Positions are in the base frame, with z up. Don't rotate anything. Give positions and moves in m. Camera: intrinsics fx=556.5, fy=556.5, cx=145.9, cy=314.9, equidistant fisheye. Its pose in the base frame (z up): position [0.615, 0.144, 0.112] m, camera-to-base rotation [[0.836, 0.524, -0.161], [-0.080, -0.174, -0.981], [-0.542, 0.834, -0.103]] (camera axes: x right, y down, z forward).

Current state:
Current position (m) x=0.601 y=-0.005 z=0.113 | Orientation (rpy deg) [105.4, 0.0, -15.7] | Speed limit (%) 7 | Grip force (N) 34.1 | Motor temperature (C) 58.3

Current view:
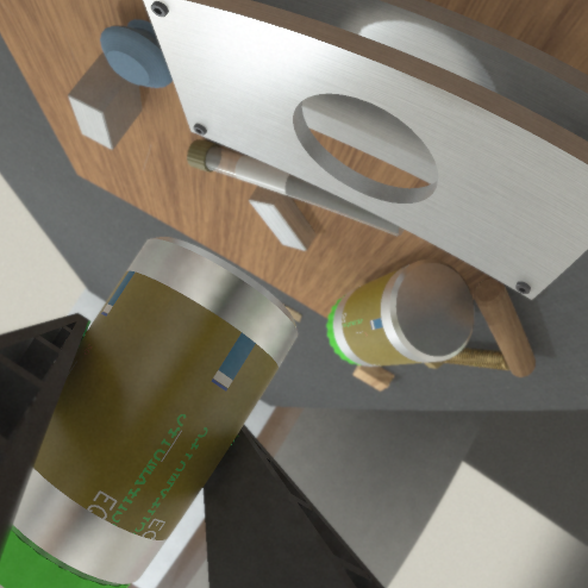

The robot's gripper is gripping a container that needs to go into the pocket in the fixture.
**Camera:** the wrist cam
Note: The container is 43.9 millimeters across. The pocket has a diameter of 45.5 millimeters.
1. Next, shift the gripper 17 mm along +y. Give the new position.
x=0.601 y=0.012 z=0.113
